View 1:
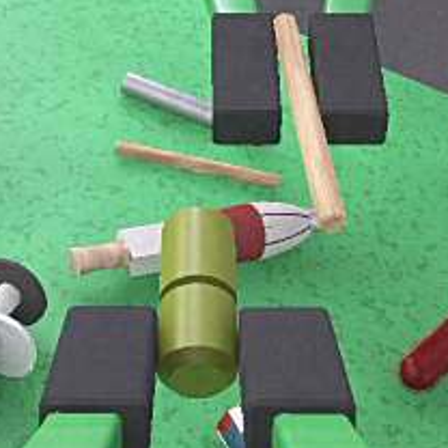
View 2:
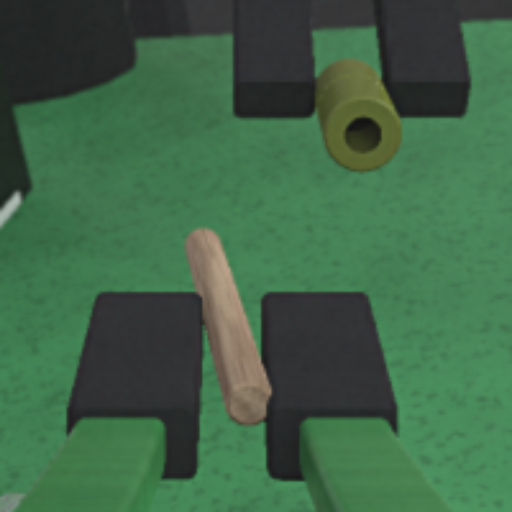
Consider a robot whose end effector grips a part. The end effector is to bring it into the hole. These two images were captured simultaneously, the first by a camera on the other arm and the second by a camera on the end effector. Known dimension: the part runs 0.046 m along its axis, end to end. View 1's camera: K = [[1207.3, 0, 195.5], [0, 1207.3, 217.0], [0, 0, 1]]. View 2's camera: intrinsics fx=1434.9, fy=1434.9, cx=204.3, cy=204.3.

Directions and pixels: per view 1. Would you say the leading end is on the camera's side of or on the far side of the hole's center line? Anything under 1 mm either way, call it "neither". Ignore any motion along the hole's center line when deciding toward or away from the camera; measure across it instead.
Far side
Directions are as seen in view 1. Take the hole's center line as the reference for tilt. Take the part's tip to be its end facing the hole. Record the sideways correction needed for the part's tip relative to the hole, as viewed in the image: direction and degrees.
Left, 6°
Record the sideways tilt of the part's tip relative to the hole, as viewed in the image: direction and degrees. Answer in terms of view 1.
Right, 6°
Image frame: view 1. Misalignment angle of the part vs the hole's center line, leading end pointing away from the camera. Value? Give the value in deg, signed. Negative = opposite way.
+2
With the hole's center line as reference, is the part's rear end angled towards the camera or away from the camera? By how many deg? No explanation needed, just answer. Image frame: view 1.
2° towards
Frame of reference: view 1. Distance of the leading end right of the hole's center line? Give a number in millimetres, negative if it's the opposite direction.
+17.9
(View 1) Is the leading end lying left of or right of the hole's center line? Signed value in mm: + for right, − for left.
+17.9
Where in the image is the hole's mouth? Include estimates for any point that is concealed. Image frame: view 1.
(198, 230)
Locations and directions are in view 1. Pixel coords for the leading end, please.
(332, 225)
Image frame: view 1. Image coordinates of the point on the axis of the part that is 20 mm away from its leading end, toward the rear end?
(309, 129)
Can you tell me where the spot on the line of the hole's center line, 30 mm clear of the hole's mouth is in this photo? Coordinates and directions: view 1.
(198, 83)
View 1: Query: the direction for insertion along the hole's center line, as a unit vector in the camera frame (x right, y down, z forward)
[0.00, 0.70, -0.71]
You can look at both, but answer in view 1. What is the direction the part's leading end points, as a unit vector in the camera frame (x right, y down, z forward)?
[0.10, 0.72, -0.68]
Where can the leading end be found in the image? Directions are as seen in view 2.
(202, 245)
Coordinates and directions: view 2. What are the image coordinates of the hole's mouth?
(363, 135)
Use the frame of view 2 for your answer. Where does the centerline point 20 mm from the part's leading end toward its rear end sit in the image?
(219, 302)
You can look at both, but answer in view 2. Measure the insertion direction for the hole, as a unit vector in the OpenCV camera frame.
[0.02, -0.29, 0.96]
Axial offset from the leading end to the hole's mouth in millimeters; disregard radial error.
11.0 mm
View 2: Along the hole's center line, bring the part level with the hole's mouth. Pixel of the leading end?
(204, 216)
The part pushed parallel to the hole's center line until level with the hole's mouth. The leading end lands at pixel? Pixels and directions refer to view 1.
(339, 284)
